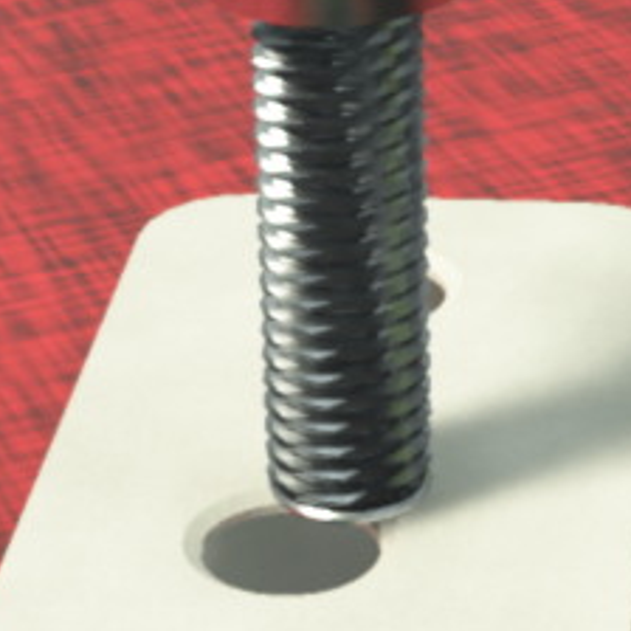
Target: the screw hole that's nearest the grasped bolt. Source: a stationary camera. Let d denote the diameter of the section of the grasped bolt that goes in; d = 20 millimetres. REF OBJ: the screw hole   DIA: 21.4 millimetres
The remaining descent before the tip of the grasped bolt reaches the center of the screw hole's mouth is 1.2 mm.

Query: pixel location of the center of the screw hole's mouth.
(290, 539)

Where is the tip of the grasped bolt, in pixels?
(349, 486)

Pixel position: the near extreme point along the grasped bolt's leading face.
(352, 524)

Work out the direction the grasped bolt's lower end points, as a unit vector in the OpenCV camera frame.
[0.09, 0.89, 0.44]

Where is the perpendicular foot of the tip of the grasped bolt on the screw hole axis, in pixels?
(289, 530)

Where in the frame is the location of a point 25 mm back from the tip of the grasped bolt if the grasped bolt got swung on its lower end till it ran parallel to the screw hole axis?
(342, 301)

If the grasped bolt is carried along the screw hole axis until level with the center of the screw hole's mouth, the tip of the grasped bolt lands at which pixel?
(350, 495)

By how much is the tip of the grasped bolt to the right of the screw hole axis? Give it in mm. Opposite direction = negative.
7

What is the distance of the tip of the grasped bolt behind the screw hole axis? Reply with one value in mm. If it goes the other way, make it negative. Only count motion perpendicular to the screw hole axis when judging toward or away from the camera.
10

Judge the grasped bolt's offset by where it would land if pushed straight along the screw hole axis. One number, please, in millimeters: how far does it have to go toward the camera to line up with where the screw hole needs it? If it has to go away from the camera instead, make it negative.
+10 mm

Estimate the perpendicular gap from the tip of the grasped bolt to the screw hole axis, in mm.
12
